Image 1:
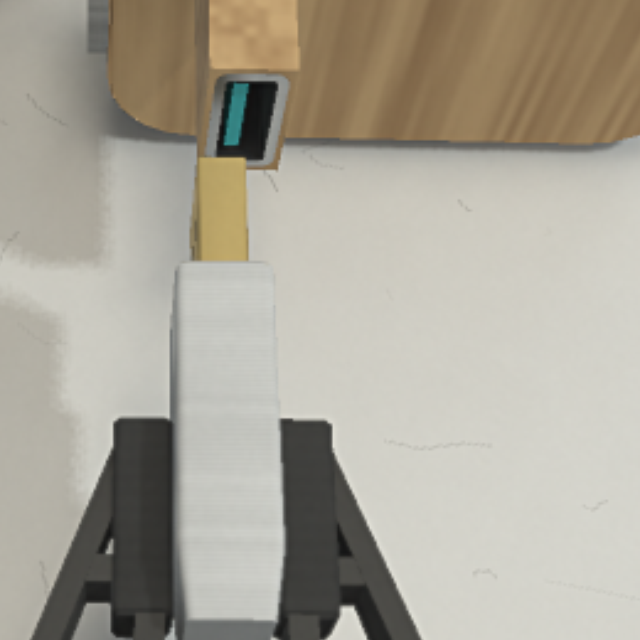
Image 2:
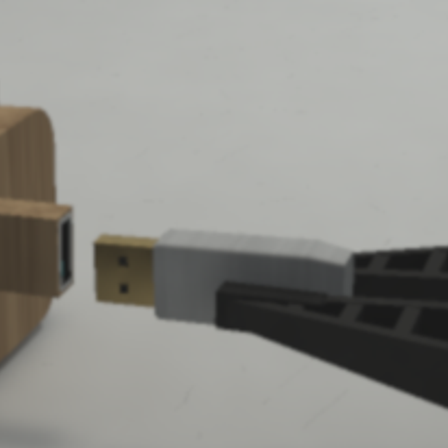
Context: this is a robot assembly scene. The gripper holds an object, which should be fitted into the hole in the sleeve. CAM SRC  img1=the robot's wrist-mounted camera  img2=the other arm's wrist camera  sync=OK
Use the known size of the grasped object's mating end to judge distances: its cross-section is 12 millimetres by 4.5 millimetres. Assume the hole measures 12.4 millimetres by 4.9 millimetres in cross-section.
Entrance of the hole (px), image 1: (245, 121)
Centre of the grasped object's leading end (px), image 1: (216, 194)
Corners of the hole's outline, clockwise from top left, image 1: (226, 80), (279, 81), (263, 160), (214, 159)
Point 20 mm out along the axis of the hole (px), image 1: (250, 302)
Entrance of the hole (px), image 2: (65, 252)
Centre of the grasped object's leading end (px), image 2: (98, 268)
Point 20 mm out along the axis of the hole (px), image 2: (169, 263)
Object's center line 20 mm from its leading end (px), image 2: (204, 277)
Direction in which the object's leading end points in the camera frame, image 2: [-0.87, -0.12, 0.48]
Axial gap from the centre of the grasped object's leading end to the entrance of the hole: 7.5 mm
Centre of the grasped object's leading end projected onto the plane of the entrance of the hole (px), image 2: (60, 263)
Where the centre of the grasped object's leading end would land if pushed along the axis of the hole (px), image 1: (215, 129)
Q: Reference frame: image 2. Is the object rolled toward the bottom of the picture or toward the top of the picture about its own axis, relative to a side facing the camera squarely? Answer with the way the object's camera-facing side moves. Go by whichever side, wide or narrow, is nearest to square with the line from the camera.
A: Down
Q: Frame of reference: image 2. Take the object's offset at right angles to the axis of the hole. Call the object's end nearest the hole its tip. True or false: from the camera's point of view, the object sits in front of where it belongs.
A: True
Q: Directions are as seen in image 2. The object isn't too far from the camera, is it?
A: No, it isn't.
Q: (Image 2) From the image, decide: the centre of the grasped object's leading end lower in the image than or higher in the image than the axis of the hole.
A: Lower
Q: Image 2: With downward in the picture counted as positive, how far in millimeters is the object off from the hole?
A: +2.3 mm
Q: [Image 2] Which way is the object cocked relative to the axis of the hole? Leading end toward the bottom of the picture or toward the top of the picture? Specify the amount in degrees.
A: 1.4 degrees down
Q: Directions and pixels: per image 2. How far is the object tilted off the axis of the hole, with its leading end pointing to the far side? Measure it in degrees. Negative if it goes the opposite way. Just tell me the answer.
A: 0.7
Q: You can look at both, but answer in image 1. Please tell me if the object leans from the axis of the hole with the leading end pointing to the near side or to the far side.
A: Far side
